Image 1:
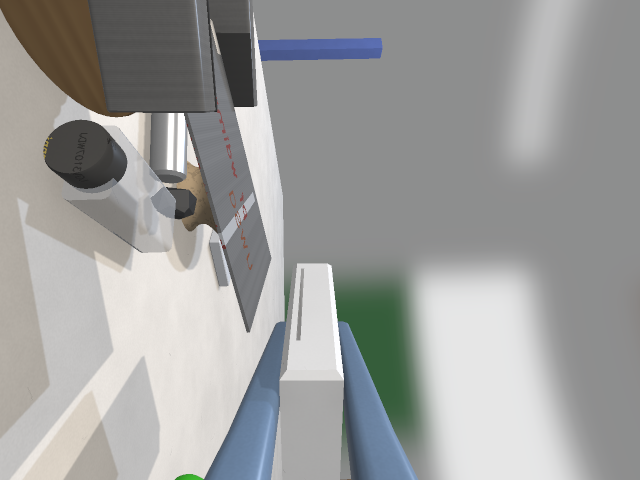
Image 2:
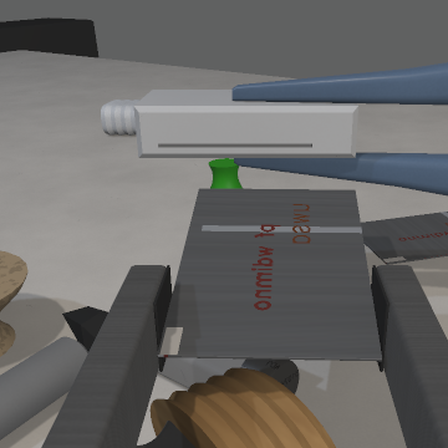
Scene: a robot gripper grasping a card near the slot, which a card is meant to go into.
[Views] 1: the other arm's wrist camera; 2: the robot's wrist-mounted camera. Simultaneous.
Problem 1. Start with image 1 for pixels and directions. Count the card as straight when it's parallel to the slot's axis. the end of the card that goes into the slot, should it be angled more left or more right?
left

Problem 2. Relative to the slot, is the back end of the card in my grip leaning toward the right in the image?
No

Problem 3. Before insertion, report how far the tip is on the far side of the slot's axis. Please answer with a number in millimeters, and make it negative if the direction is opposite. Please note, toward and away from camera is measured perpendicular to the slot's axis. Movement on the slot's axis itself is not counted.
-13.6

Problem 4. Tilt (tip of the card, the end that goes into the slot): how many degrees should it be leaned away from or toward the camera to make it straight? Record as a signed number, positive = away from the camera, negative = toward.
3°
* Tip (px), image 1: (261, 288)
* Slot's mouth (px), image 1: (300, 298)
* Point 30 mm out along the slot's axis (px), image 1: (300, 223)
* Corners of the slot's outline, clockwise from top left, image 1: (301, 269), (304, 269), (300, 338), (296, 338)
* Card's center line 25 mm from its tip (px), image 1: (243, 217)
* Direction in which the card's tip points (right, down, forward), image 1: [0.19, 0.93, 0.32]
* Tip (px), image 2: (277, 190)
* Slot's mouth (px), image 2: (235, 145)
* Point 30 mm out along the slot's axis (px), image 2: (230, 166)
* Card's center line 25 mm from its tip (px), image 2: (275, 227)
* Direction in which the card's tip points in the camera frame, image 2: [0.03, -0.62, 0.78]
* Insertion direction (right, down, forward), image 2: [0.00, -0.46, 0.89]
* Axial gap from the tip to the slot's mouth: 11.8 mm
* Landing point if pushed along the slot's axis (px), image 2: (276, 180)
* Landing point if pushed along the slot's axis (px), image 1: (263, 319)
